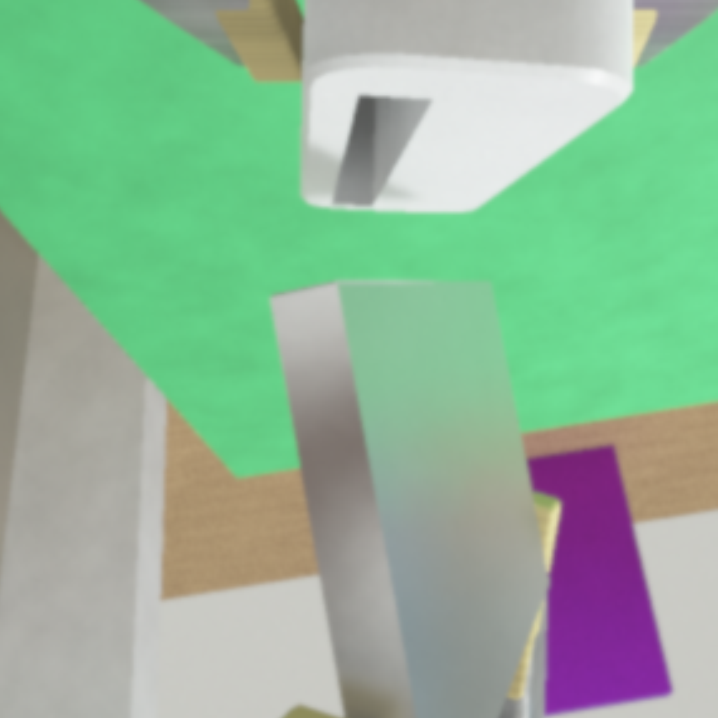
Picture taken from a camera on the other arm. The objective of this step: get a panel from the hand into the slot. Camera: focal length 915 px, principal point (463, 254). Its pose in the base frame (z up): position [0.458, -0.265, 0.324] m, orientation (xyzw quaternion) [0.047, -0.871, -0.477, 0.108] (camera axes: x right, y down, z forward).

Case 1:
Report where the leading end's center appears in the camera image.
(413, 285)
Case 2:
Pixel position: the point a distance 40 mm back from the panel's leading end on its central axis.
(485, 668)
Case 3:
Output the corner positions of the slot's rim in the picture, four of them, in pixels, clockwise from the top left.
(358, 94), (434, 99), (372, 206), (330, 204)
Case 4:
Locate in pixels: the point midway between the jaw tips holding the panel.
(462, 576)
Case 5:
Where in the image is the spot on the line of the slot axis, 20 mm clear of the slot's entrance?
(362, 346)
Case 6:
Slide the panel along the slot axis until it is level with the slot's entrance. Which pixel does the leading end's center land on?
(416, 159)
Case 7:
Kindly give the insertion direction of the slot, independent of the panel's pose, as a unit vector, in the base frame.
[-0.06, -0.47, -0.88]
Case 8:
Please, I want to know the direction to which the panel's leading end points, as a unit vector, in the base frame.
[0.15, -0.44, -0.89]
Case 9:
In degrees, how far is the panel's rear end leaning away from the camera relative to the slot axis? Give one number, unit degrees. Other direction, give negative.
0.2
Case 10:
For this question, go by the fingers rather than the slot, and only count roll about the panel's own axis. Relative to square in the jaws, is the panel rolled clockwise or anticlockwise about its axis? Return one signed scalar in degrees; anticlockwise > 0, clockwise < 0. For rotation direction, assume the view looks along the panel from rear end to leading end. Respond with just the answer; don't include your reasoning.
-4.3
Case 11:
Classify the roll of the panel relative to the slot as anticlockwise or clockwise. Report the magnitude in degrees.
anticlockwise, 22.9°
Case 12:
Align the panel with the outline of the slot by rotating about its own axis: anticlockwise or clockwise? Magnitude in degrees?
clockwise, 22.9°
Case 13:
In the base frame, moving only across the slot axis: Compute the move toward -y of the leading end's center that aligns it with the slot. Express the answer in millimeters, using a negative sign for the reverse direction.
-5
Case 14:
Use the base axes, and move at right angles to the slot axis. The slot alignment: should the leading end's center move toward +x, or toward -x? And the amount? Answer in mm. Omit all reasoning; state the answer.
+x, 4 mm
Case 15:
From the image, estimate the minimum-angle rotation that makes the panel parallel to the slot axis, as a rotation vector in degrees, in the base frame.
[-2, 11, -5]
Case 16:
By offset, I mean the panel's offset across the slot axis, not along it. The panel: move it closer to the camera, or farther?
Farther
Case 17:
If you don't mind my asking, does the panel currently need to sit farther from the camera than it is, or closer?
farther
